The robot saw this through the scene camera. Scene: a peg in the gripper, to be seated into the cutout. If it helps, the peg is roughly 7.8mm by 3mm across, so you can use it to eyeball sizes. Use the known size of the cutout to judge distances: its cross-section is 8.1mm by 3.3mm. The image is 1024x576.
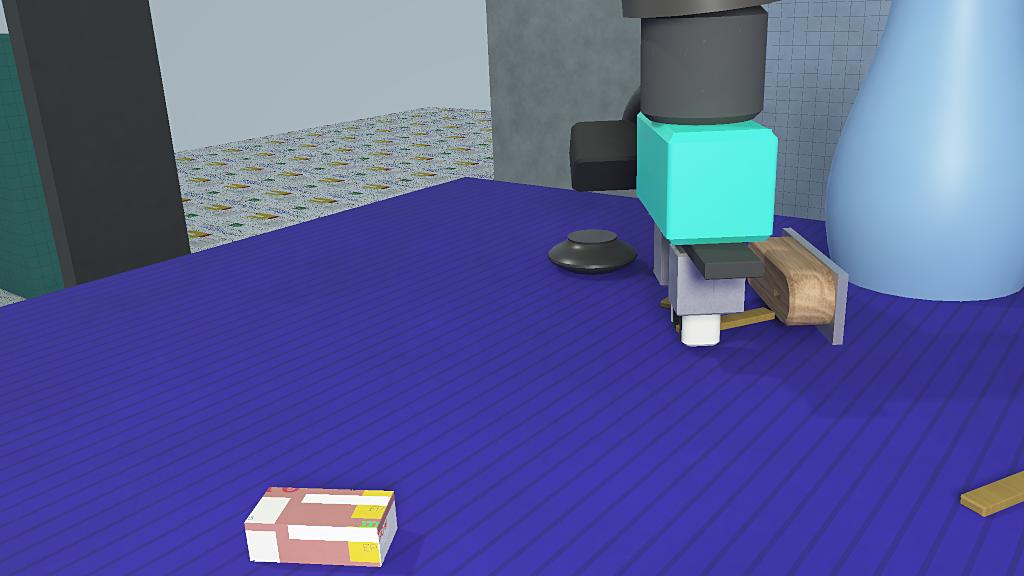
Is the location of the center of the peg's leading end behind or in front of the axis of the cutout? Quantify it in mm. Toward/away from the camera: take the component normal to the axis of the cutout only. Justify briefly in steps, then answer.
Tip at [769, 312], cutout at [777, 294]
Gap along the axis ≈ 1.4 mm
Pushed straight in, it lands at [773, 312]
Its miss has a component of 5.0 px away from the viewer
Scale that way ≈ 0.71 px/mm
Offset = 5.0 / 0.71 = 7.0 mm
Answer: 7.0 mm behind
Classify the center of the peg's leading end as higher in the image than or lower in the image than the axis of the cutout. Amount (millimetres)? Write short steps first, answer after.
Tip at [769, 312], cutout at [777, 294]
Gap along the axis ≈ 1.4 mm
Pushed straight in, it lands at [773, 312]
Its miss has a component of 17.8 px toward the bottom of the picture
Scale that way ≈ 2.34 px/mm
Offset = 17.8 / 2.34 = 7.6 mm
Answer: 7.6 mm lower
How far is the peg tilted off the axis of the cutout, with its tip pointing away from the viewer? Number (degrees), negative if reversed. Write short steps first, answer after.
If it were straight, the peg would be seen about 74° from end-on
It's seen about 54° from end-on
Its tail end leans 74 - 54 = 20° toward the viewer, so its tip points away from the viewer
Answer: 20
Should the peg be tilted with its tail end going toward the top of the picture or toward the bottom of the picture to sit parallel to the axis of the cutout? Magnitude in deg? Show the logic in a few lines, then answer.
Tip at [769, 312]
20 mm back along its center line: [730, 320]
If it were straight, that would be at [723, 314]
The difference has a component of 6.2 px toward the bottom of the picture
At about 2.34 px/mm, that's 6.2 / 2.34 = 2.6 mm
Its tail end leans asin(2.6 / 20) = 7° that way, so its tip points toward the top of the picture
Answer: 7° up
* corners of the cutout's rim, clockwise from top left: [774, 287], [780, 294], [780, 301], [774, 295]
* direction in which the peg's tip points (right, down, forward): [0.93, -0.16, 0.34]
